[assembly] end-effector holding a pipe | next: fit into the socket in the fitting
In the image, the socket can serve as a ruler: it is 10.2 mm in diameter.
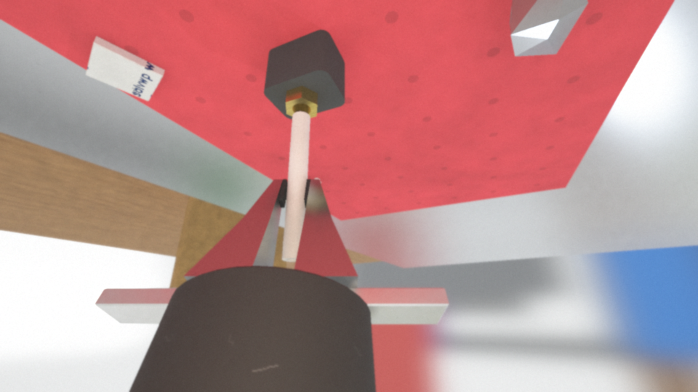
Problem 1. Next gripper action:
It's lined up and straight, so guide it straight in.
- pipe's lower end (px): (301, 117)
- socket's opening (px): (301, 109)
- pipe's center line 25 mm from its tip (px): (298, 158)
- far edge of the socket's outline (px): (301, 115)
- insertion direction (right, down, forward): [0.00, -0.93, 0.38]
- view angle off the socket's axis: 52°
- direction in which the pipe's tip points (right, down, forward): [-0.01, -0.93, 0.38]
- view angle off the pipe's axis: 53°
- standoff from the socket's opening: 0.5 cm
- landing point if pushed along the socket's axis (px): (301, 109)
